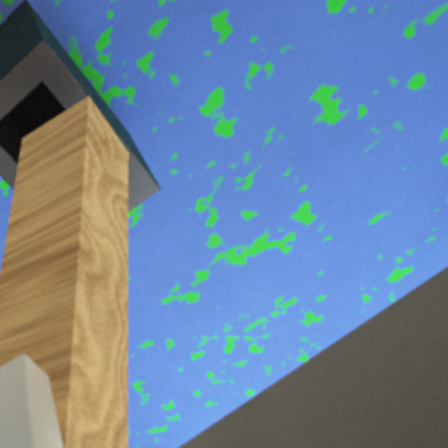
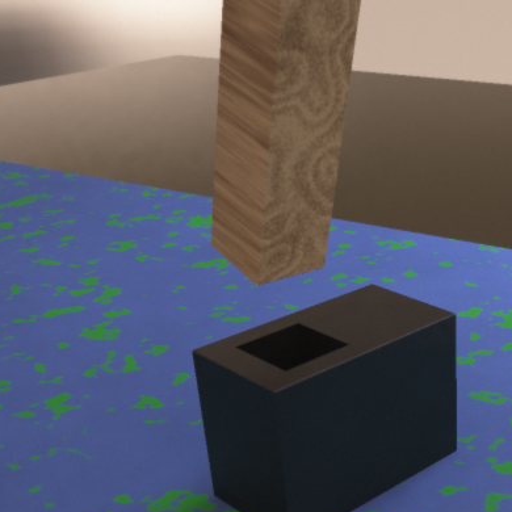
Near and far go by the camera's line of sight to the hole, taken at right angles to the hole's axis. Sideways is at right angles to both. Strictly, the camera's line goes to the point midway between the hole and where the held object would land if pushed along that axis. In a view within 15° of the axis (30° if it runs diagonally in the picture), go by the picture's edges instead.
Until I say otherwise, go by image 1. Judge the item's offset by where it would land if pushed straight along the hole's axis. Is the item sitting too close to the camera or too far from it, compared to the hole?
Too close
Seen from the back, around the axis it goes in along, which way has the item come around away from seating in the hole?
Clockwise
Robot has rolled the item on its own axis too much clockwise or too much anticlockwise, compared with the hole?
clockwise
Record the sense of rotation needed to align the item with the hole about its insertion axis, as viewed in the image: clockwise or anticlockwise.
anticlockwise
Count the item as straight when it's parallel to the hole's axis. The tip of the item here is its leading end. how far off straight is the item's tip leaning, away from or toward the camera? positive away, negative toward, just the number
-6°
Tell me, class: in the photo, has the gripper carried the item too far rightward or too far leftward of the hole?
It has carried it too far rightward.
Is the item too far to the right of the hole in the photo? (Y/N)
Y
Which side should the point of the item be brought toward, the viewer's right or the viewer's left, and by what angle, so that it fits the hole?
The viewer's left, 14°
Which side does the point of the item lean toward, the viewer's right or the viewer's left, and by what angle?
The viewer's right, 14°
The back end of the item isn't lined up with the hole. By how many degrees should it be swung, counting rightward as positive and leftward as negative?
+14°
